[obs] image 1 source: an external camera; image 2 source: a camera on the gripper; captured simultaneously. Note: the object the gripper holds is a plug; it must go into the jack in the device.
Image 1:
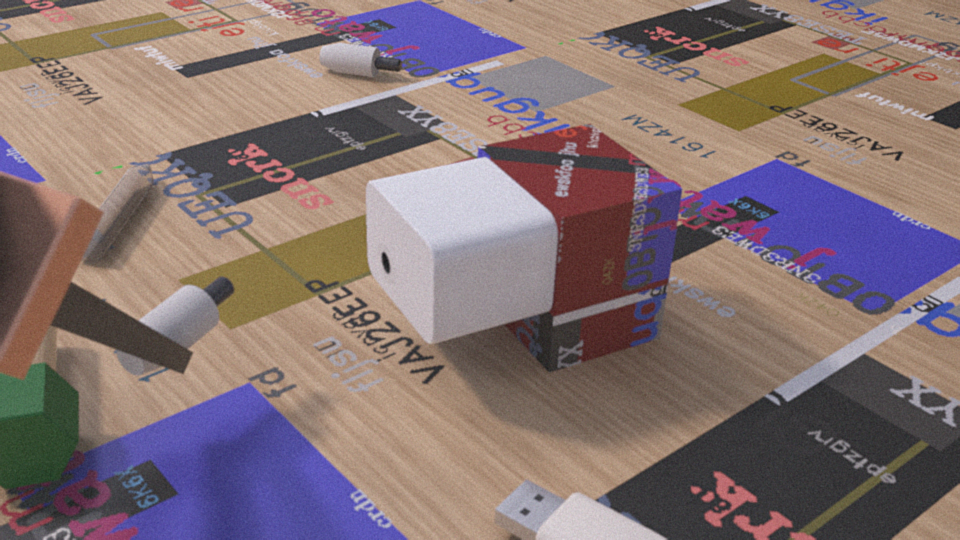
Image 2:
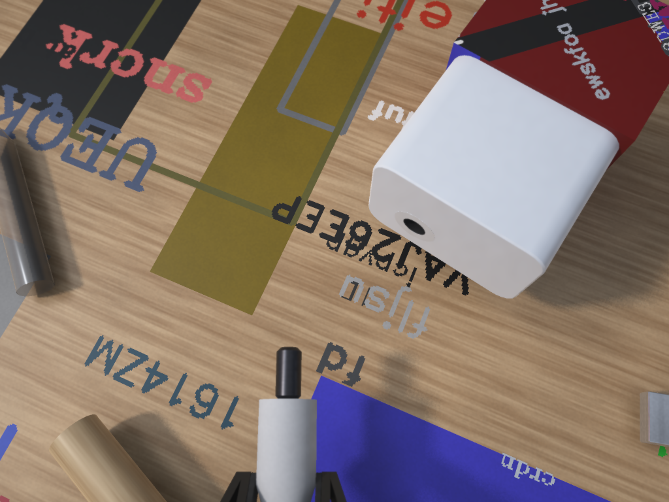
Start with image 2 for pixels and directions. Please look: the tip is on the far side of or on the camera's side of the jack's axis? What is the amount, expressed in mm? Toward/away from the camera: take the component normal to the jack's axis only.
Far side, 1.0 mm

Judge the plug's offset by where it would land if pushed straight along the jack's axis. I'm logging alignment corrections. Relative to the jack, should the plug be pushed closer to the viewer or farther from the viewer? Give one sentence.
It should be pushed closer to the viewer.

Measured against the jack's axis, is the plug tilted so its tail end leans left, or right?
Right

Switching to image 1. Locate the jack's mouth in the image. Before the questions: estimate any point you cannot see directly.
(386, 262)

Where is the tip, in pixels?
(227, 284)

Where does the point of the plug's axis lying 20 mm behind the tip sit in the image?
(173, 326)

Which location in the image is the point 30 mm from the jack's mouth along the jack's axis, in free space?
(274, 289)

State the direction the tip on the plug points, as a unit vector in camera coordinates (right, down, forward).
[0.46, -0.49, 0.74]

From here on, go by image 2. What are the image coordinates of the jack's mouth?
(414, 226)

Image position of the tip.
(289, 347)

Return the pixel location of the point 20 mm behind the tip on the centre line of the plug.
(287, 444)

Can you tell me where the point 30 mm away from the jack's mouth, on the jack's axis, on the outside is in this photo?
(341, 330)

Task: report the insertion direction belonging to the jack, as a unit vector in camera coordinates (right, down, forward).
[0.57, -0.78, 0.26]

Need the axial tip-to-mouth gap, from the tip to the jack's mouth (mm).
39.6 mm

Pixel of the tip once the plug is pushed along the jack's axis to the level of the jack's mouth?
(388, 210)

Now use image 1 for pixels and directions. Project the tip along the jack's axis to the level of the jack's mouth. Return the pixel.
(374, 249)
